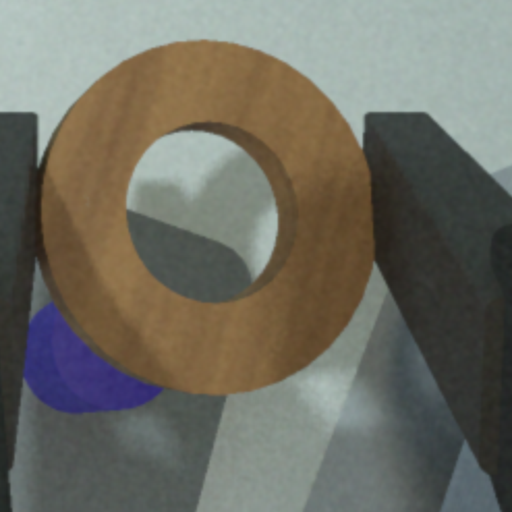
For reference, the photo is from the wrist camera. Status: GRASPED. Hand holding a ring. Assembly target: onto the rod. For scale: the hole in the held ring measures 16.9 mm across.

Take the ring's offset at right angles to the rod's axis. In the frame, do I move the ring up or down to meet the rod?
down
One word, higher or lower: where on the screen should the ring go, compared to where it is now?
lower
